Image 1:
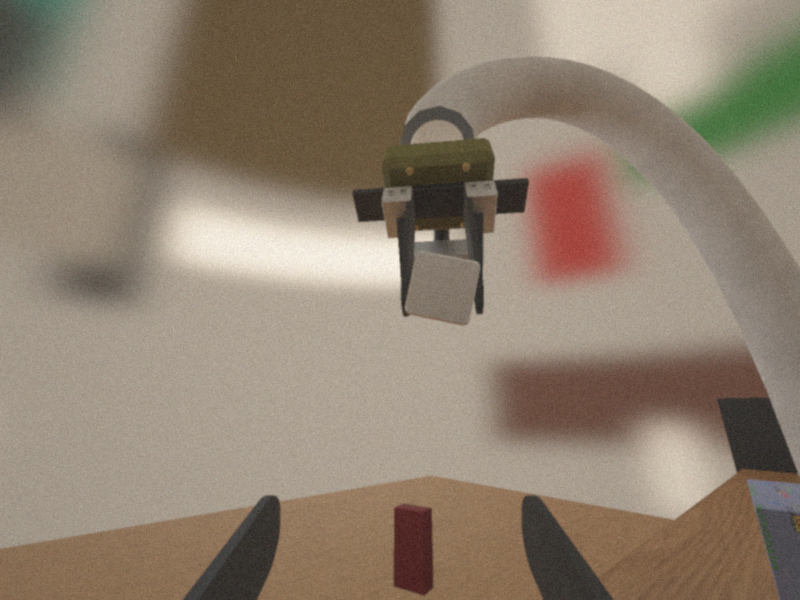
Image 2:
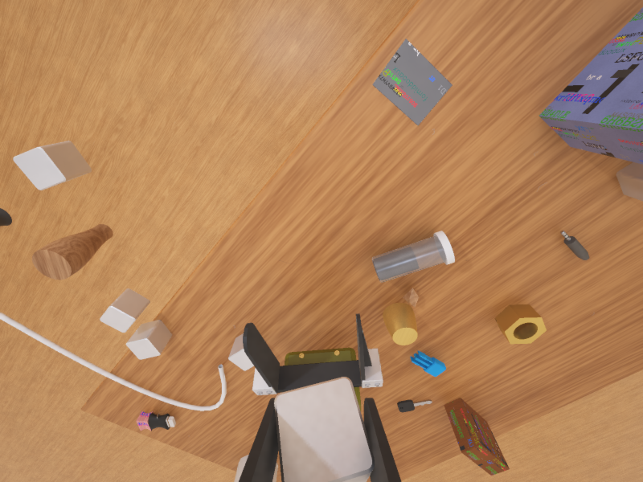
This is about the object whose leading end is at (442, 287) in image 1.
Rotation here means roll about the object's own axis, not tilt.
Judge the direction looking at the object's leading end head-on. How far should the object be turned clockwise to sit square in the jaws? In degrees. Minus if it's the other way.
-13.5
